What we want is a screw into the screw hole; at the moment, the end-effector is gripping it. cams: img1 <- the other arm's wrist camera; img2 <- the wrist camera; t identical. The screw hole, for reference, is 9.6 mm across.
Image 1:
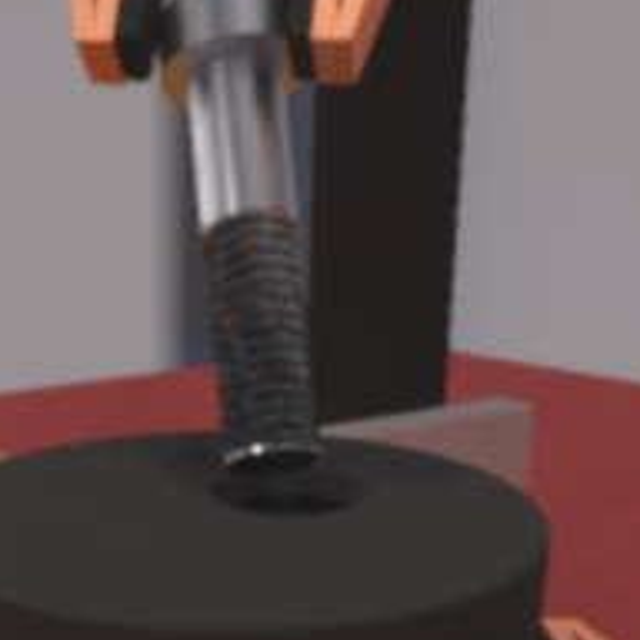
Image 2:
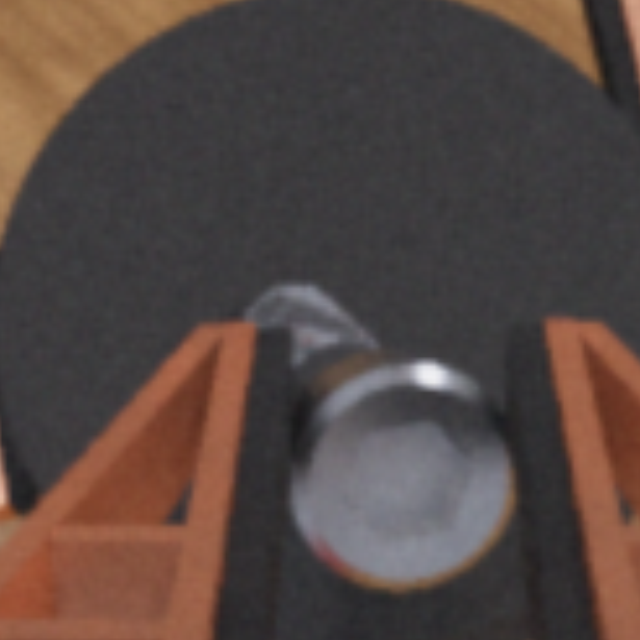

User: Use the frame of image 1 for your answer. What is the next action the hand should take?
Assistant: Swing the screw's rear end 7° right and 30° toward the camera, pivoting on its tip. Move the screw 1.4 mm right and 2.2 mm away from the camera. Then push it straight in.
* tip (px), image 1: (273, 463)
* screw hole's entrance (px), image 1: (289, 490)
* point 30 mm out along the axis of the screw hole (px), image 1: (300, 92)
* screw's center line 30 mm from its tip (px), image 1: (237, 103)
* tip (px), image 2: (292, 341)
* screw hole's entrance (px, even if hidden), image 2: (279, 386)
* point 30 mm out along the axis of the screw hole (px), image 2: (256, 241)
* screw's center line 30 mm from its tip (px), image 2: (379, 447)
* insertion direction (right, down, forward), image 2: [0.08, 0.24, 0.97]
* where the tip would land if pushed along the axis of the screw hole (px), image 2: (294, 353)
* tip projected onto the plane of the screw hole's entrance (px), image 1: (272, 498)
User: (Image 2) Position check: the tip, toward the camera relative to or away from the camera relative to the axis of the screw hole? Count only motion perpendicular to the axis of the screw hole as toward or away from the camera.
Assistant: away
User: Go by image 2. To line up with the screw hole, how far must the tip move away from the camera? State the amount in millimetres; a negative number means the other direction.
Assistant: -2.2
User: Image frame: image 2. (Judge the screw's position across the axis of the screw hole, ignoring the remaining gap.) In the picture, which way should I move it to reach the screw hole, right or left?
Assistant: left
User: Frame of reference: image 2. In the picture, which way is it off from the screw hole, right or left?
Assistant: right
